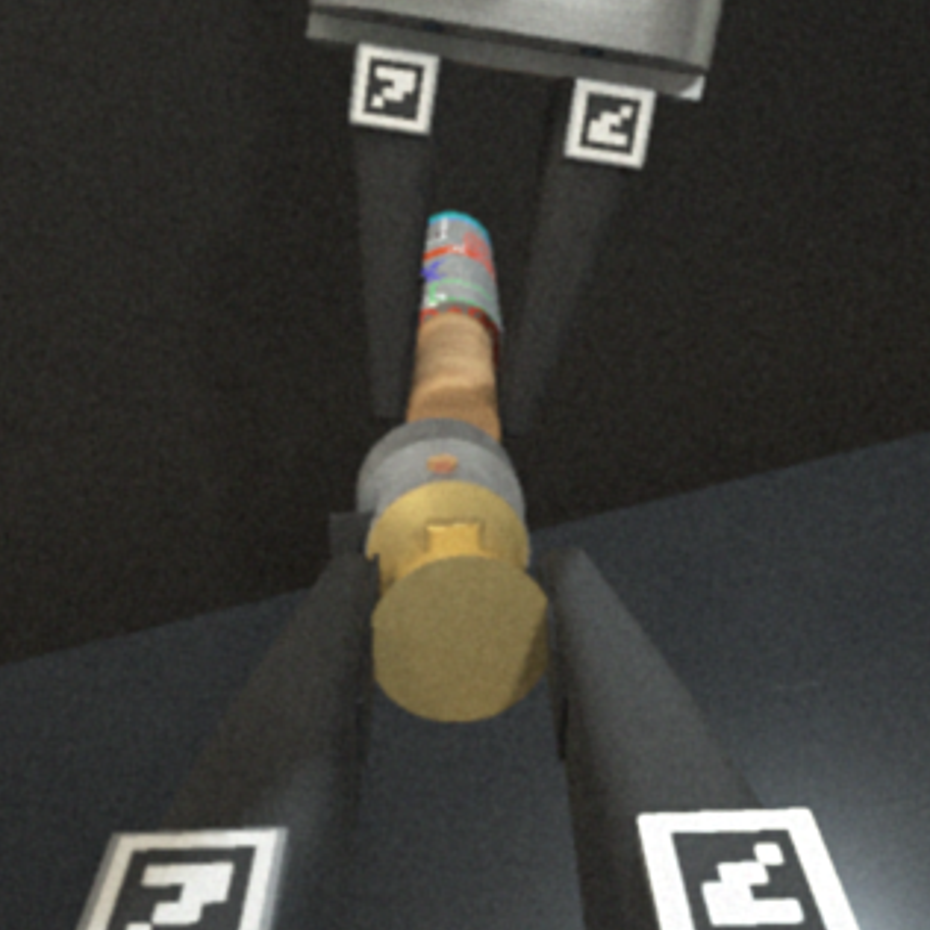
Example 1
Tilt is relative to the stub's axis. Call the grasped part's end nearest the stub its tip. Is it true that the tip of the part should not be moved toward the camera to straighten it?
No
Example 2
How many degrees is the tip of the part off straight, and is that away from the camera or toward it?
7°, away from the camera
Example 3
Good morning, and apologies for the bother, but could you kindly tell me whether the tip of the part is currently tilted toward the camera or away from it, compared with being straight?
Away
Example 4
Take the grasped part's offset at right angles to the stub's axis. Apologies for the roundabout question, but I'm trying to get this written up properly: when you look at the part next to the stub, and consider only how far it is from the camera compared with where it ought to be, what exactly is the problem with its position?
It's too close to the camera
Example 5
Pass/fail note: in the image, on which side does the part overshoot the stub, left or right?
Left
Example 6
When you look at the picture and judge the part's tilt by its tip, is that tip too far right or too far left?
The tip is too far left.
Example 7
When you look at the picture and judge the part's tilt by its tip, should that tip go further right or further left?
The tip should go further right.
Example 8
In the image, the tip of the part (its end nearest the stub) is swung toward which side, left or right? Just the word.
left
